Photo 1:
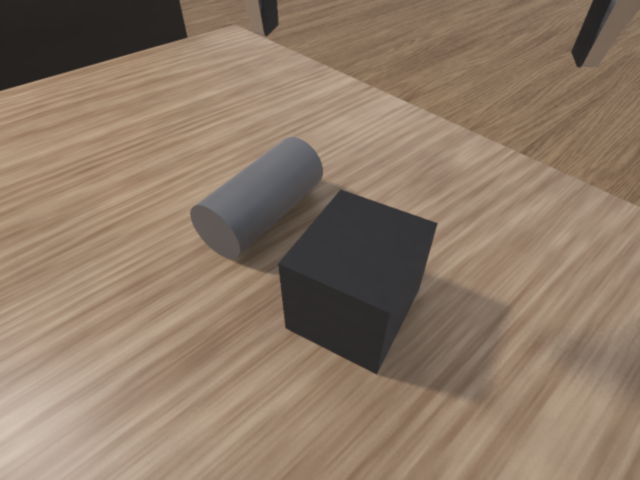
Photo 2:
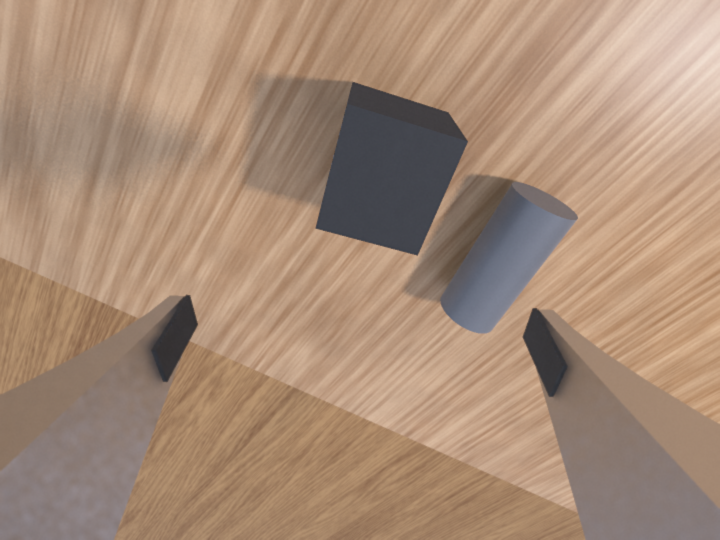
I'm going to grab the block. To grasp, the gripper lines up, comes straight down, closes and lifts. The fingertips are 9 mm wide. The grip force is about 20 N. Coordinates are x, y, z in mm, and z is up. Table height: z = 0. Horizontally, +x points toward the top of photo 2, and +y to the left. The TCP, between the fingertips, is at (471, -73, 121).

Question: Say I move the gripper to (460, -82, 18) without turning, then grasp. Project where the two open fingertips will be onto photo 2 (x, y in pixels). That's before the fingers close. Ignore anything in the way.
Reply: (301, 184) and (468, 190)

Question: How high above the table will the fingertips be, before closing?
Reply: 18 mm

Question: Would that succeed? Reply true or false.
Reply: true

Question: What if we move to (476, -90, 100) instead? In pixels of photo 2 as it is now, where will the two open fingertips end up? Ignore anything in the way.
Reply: (280, 246) and (567, 257)

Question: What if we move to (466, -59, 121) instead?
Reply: (140, 324) and (461, 336)

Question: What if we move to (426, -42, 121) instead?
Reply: (124, 425) and (383, 435)

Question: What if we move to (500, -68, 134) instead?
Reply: (96, 222) and (562, 240)

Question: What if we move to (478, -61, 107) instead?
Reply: (159, 253) and (466, 264)

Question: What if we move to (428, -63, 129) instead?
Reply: (182, 447) and (461, 458)

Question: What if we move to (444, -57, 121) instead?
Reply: (157, 385) and (441, 396)
